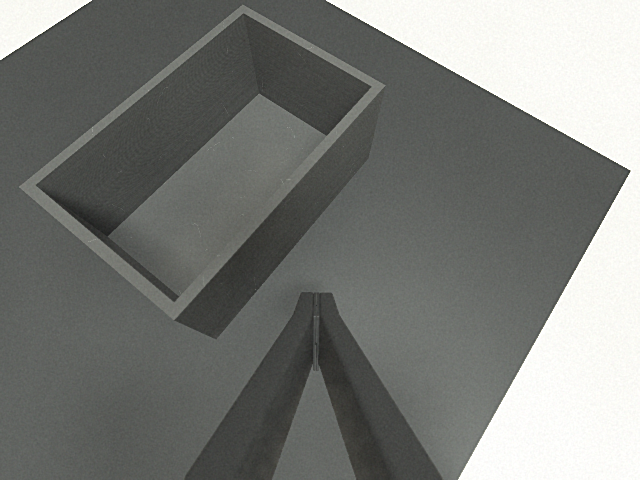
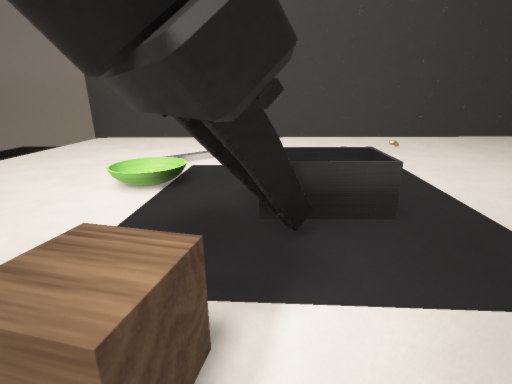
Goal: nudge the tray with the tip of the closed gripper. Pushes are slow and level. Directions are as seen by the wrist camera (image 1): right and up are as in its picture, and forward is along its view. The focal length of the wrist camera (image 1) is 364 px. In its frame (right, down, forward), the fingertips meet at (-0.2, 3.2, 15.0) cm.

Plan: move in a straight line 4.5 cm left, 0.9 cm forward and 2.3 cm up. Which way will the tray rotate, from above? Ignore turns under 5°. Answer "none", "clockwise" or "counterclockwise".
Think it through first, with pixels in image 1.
The push goes from (316, 317) to (212, 259).
In image 1, it goes mostly left.
The center of mass is at (232, 176). Projected to the push's height, it's at (234, 182).
The push's line passes below the center of mass.
Pushing left, below the center of mass, turns it clockwise.
Answer: clockwise

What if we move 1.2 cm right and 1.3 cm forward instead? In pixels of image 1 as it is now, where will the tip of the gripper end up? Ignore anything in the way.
(344, 311)

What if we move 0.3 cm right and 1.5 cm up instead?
(323, 280)

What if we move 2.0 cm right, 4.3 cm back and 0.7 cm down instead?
(381, 371)
